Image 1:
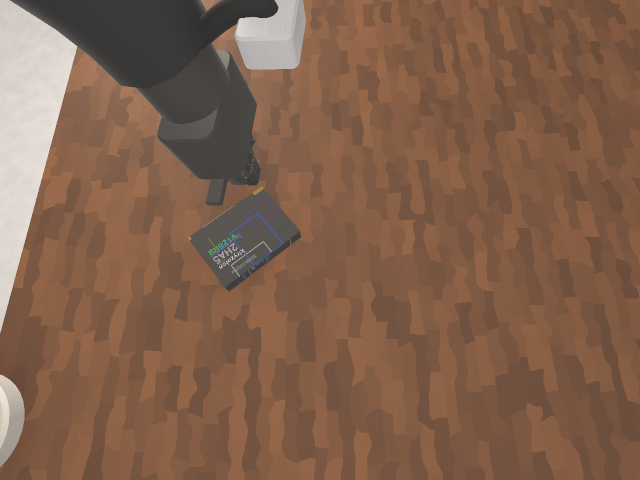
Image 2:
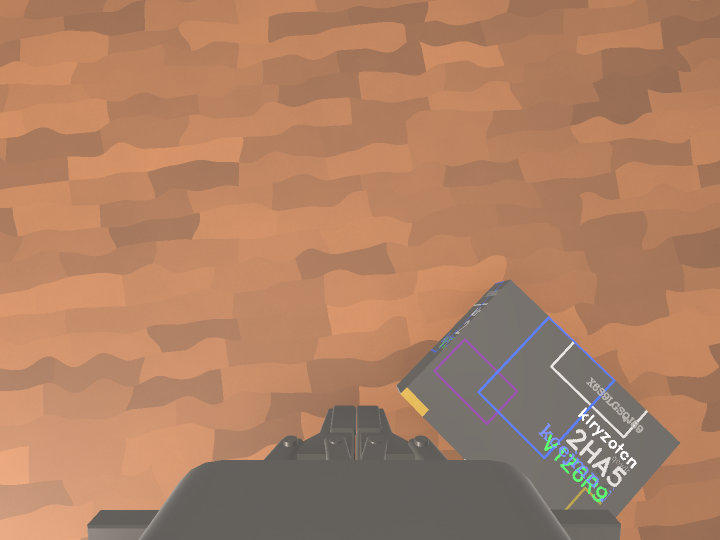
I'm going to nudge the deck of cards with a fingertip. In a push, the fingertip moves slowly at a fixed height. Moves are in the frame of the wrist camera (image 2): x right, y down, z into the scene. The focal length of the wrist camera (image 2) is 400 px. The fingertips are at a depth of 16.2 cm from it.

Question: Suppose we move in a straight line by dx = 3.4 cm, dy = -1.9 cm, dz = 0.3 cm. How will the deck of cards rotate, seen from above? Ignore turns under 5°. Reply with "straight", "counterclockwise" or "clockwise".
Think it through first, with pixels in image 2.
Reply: The push goes from (356, 420) to (439, 372).
In image 2, it goes mostly right.
The center of mass is at (529, 412).
The push's line passes above the center of mass.
Pushing right, above the center of mass, turns it clockwise.
Answer: clockwise
